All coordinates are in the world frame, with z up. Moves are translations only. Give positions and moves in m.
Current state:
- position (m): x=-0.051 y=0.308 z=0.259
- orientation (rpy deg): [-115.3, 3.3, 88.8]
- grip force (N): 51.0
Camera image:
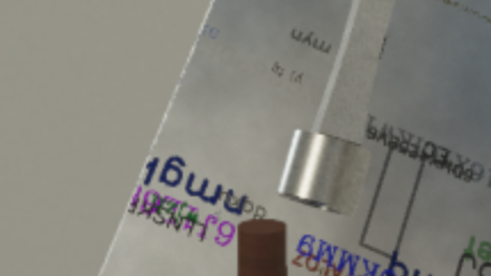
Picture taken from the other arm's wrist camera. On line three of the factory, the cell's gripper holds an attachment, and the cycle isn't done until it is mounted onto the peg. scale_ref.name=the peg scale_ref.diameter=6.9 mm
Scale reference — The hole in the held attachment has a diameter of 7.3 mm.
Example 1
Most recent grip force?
51.0 N

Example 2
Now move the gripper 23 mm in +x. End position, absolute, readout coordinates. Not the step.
x=-0.028 y=0.308 z=0.259
